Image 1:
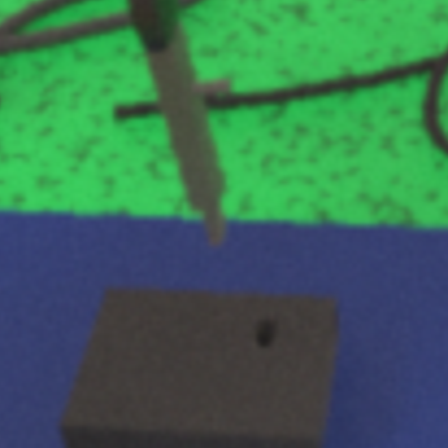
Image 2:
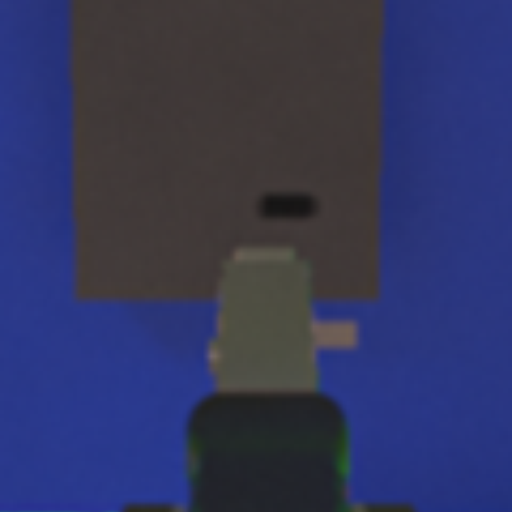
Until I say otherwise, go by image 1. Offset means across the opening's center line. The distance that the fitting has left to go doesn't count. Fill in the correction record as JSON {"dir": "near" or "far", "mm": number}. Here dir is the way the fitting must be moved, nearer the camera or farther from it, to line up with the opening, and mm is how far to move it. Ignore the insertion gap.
{"dir": "far", "mm": 1.3}
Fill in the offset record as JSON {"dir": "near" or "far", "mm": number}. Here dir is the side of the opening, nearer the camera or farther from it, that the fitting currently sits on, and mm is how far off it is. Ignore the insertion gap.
{"dir": "near", "mm": 1.3}
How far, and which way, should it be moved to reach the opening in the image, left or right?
7.2 mm right
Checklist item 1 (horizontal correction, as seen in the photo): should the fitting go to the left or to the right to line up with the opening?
Right
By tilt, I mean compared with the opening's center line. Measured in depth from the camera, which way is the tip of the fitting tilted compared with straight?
Toward the camera
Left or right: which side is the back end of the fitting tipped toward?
Left
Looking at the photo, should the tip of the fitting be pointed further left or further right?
It should be pointed further left.
